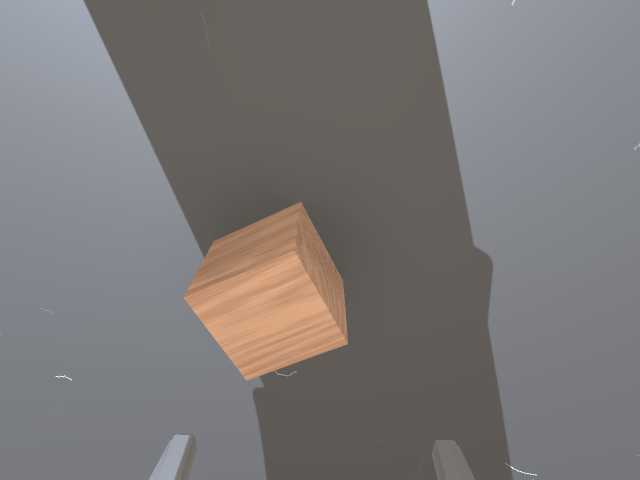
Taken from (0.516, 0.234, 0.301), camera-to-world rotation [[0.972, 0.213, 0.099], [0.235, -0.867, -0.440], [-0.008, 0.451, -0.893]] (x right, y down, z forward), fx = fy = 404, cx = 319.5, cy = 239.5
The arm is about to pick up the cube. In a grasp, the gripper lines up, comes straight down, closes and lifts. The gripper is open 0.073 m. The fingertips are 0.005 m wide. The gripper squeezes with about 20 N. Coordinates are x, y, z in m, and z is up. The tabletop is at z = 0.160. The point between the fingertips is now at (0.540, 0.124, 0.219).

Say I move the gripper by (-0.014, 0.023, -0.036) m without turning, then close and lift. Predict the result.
It's held firmly, and lifts cleanly.

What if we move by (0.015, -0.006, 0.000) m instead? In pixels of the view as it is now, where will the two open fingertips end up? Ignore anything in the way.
(241, 462) and (470, 467)

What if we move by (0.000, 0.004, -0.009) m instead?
(205, 408) and (430, 413)

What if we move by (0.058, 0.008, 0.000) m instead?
(384, 456) and (616, 460)
